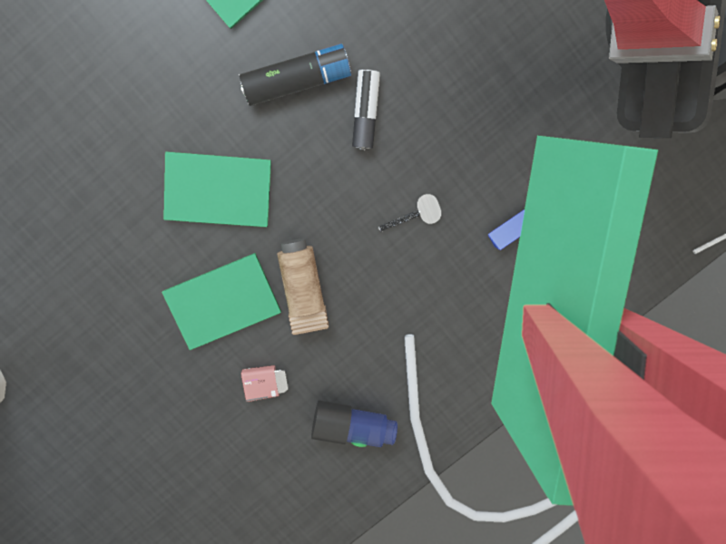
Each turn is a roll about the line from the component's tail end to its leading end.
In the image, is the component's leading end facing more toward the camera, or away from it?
away
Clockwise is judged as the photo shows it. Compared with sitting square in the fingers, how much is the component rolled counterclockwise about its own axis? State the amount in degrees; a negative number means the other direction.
-7
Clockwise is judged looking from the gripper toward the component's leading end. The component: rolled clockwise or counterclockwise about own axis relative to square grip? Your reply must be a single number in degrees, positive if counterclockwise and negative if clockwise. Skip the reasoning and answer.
-7
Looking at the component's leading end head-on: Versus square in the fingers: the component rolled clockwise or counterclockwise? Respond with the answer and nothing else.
counterclockwise
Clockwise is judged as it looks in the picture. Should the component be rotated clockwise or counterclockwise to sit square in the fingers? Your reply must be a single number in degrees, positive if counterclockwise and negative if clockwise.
+7
